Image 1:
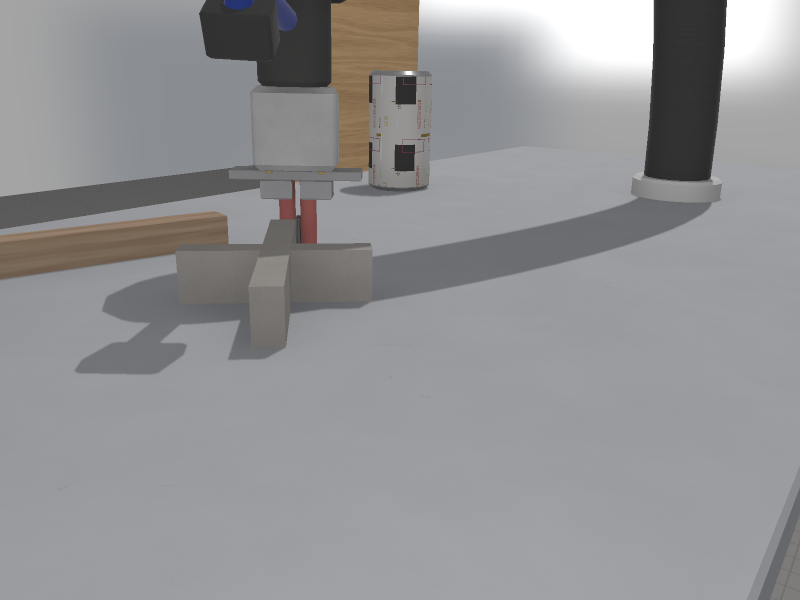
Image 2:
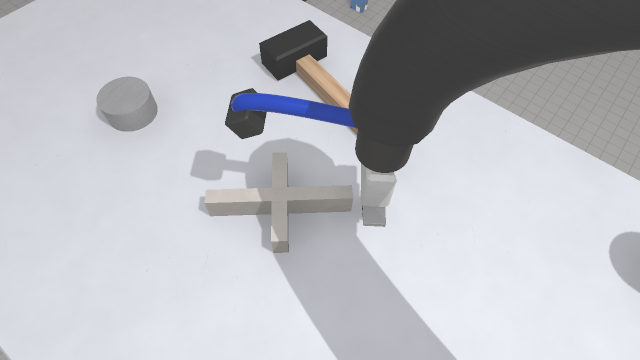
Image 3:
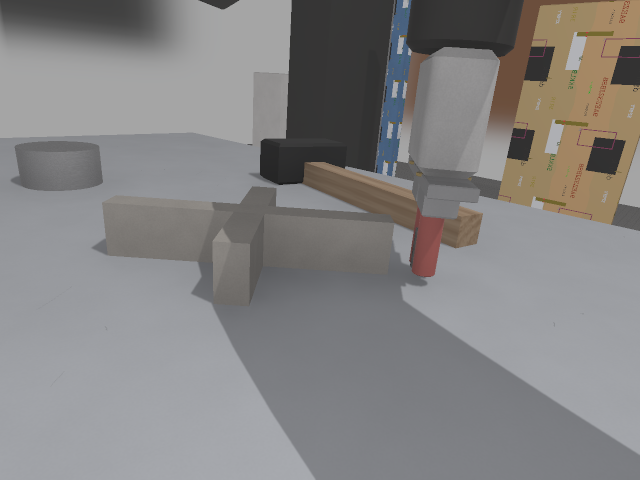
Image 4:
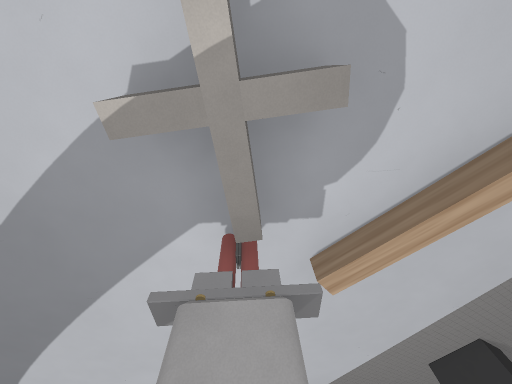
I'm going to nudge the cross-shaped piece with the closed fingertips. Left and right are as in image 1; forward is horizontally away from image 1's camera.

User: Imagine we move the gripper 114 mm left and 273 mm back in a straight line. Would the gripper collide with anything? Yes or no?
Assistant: Yes
